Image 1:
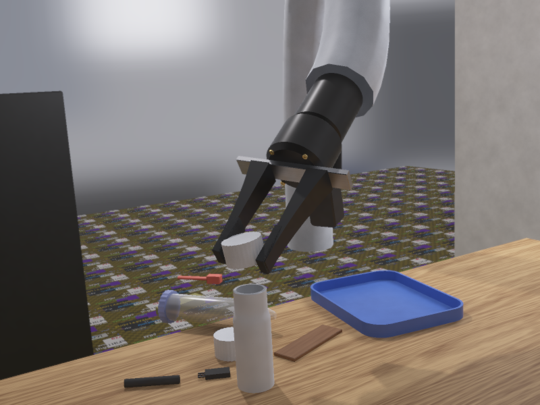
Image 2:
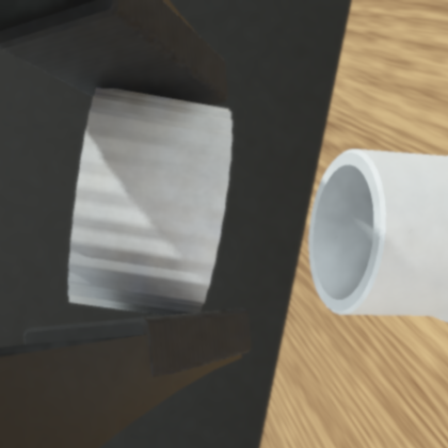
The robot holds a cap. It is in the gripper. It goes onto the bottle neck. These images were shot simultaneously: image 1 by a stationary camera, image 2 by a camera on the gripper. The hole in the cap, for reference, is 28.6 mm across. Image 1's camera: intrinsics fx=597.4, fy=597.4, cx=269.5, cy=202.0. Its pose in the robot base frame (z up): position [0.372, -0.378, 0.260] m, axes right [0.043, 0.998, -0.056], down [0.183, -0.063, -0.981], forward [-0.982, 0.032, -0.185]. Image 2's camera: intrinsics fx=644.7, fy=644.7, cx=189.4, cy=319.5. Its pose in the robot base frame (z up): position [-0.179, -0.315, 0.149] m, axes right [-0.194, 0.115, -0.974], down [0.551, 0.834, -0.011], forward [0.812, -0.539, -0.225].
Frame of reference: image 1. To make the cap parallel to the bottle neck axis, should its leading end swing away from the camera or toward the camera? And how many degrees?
toward, 1.3 degrees

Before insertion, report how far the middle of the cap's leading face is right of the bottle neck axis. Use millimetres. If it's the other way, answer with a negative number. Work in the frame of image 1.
-1.0

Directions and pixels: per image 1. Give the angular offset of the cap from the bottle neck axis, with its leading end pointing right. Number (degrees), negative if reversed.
9.8

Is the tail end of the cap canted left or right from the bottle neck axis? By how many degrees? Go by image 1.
left, 9.8 degrees

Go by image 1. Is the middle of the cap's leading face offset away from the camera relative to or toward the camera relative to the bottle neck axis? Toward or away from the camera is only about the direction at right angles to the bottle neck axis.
away
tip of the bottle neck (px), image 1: [249, 288]
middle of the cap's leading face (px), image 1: [246, 261]
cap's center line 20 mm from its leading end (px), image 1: [241, 238]
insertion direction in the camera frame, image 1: [0.06, 0.98, 0.19]
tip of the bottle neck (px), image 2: [340, 233]
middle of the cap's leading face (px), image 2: [209, 216]
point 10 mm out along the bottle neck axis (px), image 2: [285, 230]
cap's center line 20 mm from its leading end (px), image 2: [85, 197]
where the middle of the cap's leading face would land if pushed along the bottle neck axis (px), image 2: [342, 223]
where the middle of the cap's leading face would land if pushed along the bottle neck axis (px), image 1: [248, 288]

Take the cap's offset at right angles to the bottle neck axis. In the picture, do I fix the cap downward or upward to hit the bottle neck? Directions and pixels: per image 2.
Fix it downward in the picture.

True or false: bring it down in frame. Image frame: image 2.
True

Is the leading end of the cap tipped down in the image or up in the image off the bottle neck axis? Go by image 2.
down
